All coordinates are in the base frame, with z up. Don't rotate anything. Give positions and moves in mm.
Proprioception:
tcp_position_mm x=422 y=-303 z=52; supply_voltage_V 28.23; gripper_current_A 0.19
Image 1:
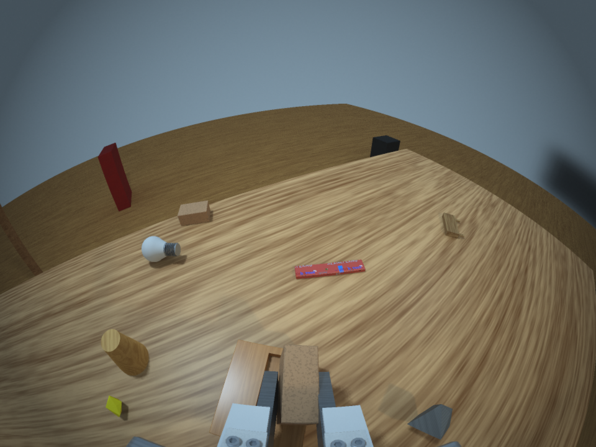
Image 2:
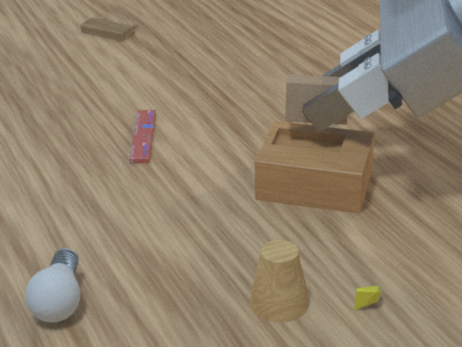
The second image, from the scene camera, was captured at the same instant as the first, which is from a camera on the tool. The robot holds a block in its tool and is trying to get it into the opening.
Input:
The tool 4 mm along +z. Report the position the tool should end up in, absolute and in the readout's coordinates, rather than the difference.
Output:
x=422 y=-303 z=56
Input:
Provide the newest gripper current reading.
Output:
0.19 A
